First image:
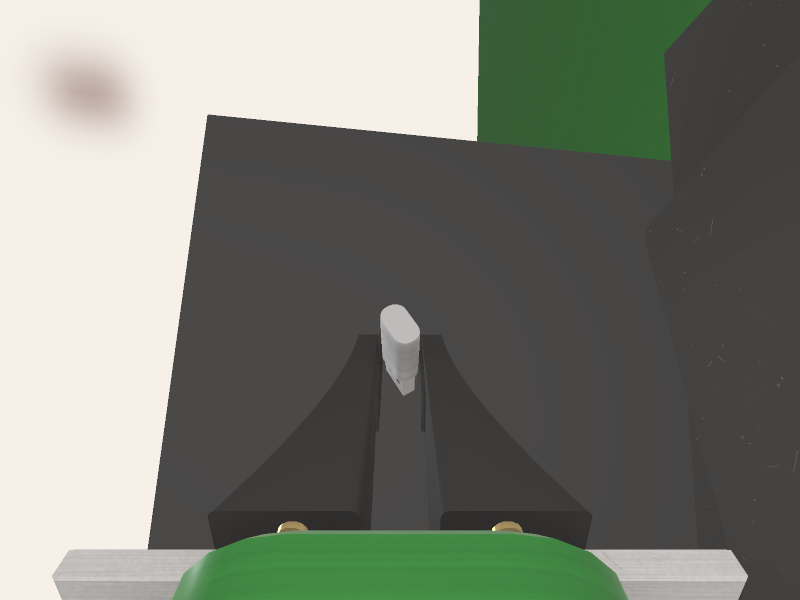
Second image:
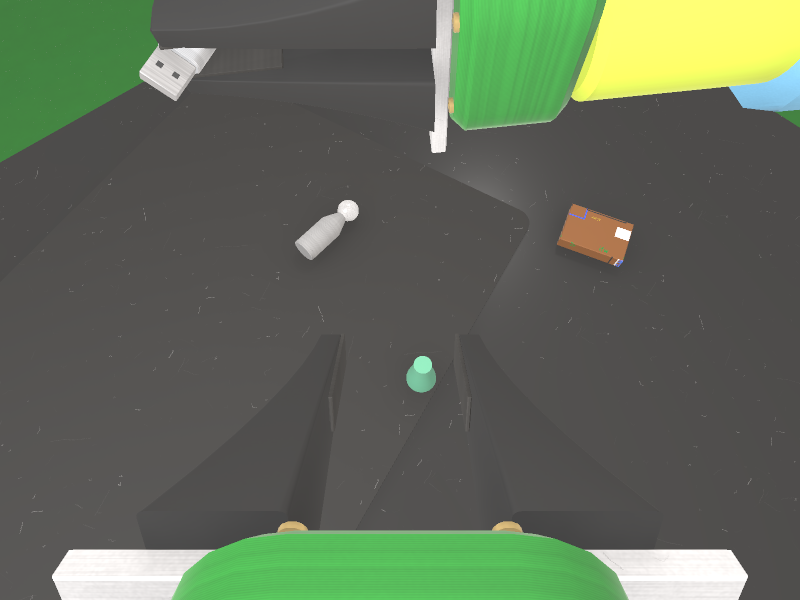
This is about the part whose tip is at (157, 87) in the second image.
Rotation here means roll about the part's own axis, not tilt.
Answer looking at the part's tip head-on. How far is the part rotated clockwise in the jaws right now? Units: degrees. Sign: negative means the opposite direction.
30.9
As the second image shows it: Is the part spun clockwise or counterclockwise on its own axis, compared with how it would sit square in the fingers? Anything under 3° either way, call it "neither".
Clockwise
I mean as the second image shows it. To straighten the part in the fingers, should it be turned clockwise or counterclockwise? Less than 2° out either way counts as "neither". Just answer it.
Counterclockwise
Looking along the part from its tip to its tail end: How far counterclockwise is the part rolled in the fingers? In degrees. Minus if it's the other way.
-30.9
